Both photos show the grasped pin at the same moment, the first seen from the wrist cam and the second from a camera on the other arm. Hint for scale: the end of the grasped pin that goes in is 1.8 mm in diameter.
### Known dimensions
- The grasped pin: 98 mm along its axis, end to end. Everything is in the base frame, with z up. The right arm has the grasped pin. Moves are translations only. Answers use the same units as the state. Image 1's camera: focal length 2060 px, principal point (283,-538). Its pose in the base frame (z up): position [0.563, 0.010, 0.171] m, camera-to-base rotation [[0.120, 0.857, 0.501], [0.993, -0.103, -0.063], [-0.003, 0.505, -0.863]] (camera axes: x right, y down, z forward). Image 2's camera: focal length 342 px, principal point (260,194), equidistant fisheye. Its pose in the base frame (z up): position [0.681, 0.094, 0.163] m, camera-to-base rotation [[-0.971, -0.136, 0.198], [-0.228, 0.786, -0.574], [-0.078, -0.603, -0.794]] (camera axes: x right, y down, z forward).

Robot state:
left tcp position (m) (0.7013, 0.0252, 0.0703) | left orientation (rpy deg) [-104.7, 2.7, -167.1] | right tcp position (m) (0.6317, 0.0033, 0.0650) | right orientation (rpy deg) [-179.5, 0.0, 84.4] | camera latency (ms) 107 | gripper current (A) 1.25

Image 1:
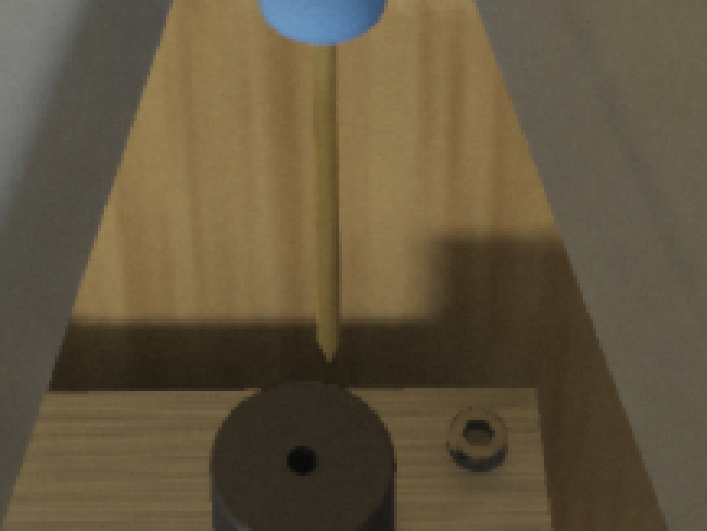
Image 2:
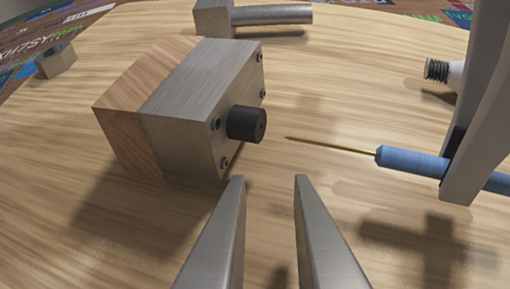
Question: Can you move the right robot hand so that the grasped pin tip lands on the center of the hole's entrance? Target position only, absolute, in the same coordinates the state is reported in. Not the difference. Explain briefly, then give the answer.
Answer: Now at (0.6317, 0.0033, 0.0650)
Move by (0.0099, -0.0033, 0.0016)
x: 0.6317 + 0.0099 = 0.6416
y: 0.0033 - 0.0033 = 0.0000
z: 0.0650 + 0.0016 = 0.0666
So: (0.6416, 0.0000, 0.0666)

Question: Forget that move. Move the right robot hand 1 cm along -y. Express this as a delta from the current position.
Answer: (0.0000, -0.0100, 0.0000)
